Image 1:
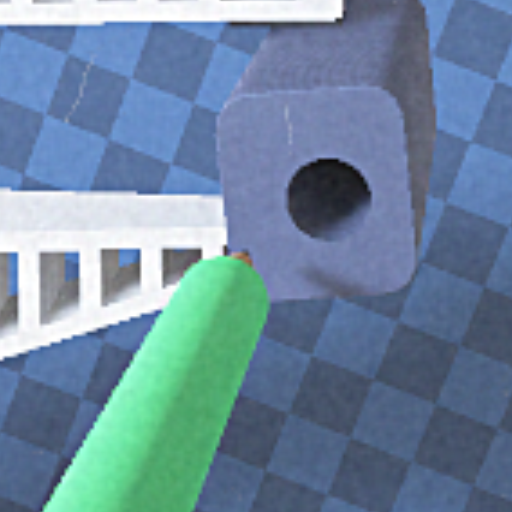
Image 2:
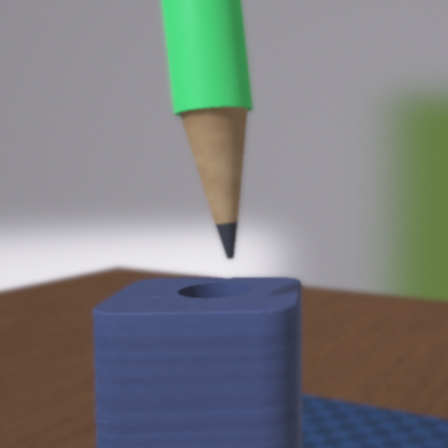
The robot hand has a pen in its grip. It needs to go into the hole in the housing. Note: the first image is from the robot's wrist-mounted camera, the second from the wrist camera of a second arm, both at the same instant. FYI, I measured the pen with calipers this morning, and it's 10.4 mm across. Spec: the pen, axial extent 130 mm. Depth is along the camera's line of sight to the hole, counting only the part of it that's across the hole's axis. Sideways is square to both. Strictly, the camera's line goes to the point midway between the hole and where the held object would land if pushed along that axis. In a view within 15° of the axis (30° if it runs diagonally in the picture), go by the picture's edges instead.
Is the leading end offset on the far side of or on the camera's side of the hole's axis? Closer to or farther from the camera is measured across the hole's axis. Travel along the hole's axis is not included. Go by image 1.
Far side
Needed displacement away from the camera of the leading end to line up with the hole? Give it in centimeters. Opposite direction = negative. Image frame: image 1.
-0.79
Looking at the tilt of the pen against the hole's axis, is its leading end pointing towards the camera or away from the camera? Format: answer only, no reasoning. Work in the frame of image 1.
Away
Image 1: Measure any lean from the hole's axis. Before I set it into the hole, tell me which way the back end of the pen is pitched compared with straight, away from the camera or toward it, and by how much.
Toward the camera by 6°
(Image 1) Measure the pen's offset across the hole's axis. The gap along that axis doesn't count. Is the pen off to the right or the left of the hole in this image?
The left
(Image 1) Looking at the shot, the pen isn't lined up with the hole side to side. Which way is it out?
Left
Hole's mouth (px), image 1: (328, 199)
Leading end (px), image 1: (245, 254)
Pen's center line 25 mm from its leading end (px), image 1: (215, 315)
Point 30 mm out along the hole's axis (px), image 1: (299, 292)
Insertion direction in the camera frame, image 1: [0.06, -0.12, 0.99]
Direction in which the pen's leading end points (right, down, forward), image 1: [0.03, -0.02, 1.00]
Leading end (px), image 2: (230, 259)
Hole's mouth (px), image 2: (214, 290)
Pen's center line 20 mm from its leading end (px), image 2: (214, 113)
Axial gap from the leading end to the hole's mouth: 0.64 cm
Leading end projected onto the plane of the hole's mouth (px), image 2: (231, 305)
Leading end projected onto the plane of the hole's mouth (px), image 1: (253, 235)
